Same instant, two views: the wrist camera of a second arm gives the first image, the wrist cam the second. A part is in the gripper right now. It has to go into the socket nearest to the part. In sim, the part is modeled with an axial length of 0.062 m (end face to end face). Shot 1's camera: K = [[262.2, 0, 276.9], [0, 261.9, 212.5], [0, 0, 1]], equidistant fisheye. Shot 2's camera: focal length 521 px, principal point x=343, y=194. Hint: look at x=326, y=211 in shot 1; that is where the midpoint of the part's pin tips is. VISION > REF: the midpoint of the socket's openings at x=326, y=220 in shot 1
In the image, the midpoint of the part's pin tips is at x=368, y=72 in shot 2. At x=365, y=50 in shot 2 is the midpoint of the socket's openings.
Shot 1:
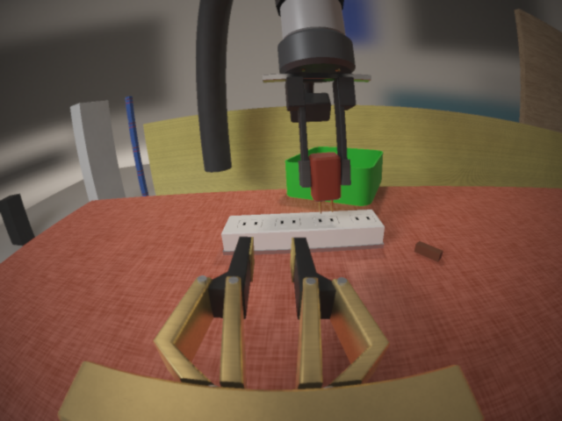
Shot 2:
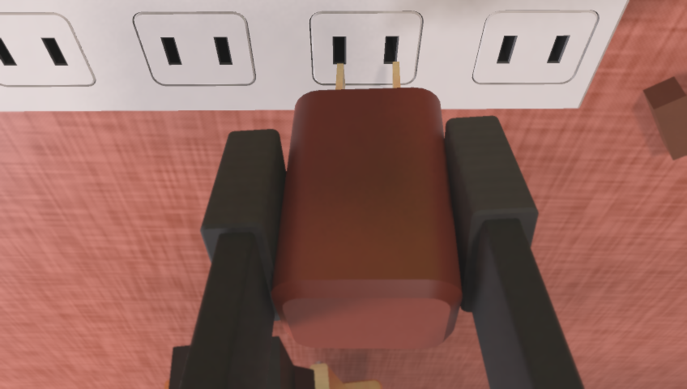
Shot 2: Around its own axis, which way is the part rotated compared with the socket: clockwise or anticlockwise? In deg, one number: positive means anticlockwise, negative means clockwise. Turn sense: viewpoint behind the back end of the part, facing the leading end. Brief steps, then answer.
Across its leading end, its midline runs from x=338, y=73 to x=399, y=71
Matched to the socket, that would run from x=338, y=71 to x=398, y=73
So it's rolled about 4° anticlockwise
Final answer: 4

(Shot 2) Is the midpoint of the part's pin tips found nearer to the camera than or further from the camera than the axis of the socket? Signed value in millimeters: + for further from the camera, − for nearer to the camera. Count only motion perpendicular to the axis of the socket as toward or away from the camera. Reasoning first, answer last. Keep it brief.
Shot 2: leading end at x=368, y=72, socket at x=365, y=50
Shot 1: leading end at x=326, y=211, socket at x=326, y=220
Let g be the gap along the axis, d the offset away from shot 2's camera, and s the offset to the right in shot 2
s ≈ 0.4 mm
In shot 2 it looks 5.0 mm out along the axis: 0.58 g + 0.81 d = 5.0
In shot 1 it looks 8.9 mm out along the axis: 0.9 g - 0.41 d + 0.1 s = 8.9
Solving: g = 9.5 mm, d = -0.7 mm
Final answer: -0.7

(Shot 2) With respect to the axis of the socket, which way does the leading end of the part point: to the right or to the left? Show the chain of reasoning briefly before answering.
Leading end at x=368, y=72
50 mm back along its center line: x=367, y=259
If it were straight, that would be at x=379, y=254
The difference has a component of 13.1 px to the left
At about 5.74 px/mm, that's 13.1 / 5.74 = 2.3 mm
Its back end leans asin(2.3 / 50) = 3° that way, so its leading end points to the right
Final answer: Right

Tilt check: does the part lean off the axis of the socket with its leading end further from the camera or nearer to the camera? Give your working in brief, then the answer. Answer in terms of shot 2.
Leading end at x=368, y=72
50 mm back along its center line: x=367, y=259
If it were straight, that would be at x=379, y=254
The difference has a component of 5.0 px further from the camera
At about 3.08 px/mm, that's 5.0 / 3.08 = 1.6 mm
Its back end leans asin(1.6 / 50) = 2° that way, so its leading end points nearer to the camera
Final answer: Nearer

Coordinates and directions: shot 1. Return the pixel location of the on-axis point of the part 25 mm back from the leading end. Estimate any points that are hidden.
x=325, y=190

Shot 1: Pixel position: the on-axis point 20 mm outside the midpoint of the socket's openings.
x=326, y=203

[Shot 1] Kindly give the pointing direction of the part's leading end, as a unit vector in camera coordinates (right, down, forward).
[0.11, 0.90, 0.43]

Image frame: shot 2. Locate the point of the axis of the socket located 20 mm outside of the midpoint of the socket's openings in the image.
x=368, y=104

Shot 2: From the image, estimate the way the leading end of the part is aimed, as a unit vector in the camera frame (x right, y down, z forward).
[0.03, -0.80, 0.60]

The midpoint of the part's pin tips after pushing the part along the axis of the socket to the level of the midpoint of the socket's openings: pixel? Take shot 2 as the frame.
x=366, y=48

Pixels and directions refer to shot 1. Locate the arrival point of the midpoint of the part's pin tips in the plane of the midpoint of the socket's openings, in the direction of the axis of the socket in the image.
x=326, y=219

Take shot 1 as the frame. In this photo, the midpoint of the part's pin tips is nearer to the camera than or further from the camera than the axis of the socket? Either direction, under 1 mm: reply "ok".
ok
